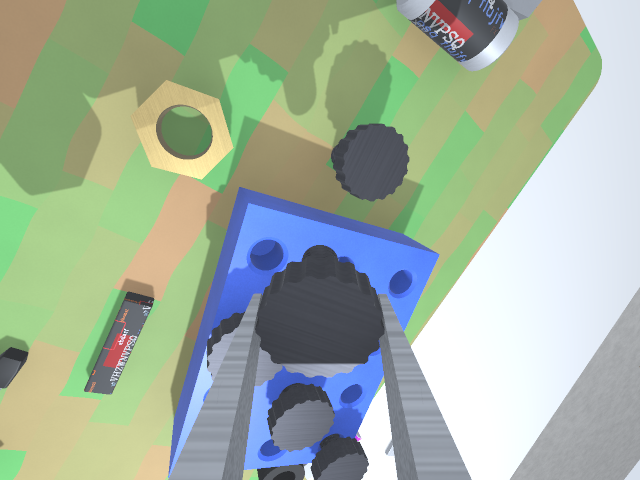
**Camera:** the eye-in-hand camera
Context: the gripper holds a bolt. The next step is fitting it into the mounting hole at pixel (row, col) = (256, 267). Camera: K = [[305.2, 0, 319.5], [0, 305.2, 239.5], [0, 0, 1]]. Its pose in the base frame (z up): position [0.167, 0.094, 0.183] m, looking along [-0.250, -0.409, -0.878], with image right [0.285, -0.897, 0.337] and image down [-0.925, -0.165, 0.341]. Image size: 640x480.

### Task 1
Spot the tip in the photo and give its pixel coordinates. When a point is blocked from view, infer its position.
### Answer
[319, 260]
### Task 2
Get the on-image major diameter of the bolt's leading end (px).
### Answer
34
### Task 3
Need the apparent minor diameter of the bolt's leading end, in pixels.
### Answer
30
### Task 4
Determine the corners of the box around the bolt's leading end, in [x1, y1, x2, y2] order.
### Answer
[303, 245, 336, 275]
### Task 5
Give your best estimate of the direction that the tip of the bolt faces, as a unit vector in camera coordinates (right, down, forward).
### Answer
[0.00, -0.41, 0.91]
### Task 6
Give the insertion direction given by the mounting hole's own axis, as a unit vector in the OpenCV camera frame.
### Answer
[-0.34, -0.34, 0.88]
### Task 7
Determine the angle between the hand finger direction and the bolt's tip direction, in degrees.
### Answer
18
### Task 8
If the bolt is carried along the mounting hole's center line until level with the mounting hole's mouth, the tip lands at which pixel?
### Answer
[300, 237]
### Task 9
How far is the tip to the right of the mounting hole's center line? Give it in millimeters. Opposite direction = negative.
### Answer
17
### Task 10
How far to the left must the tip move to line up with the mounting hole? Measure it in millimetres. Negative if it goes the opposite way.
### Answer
17
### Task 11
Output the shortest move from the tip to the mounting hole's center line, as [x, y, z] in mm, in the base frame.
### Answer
[-13.2, 13.9, 0.0]
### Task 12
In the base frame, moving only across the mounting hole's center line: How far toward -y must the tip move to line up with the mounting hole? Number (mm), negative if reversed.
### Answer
-14
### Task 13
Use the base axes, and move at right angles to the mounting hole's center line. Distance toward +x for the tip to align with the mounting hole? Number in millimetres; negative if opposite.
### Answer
-13
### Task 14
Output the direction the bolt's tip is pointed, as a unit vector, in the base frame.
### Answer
[0.15, -0.30, -0.94]
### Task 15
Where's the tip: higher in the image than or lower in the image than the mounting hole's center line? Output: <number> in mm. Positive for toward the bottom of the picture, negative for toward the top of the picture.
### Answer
-8
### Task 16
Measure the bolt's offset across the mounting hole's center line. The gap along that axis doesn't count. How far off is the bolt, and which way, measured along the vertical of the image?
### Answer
8 mm toward the top
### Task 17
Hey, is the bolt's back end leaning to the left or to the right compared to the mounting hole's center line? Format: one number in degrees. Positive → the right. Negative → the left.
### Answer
-20
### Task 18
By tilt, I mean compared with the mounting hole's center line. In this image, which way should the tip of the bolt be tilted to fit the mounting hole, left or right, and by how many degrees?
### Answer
Left, 20 degrees
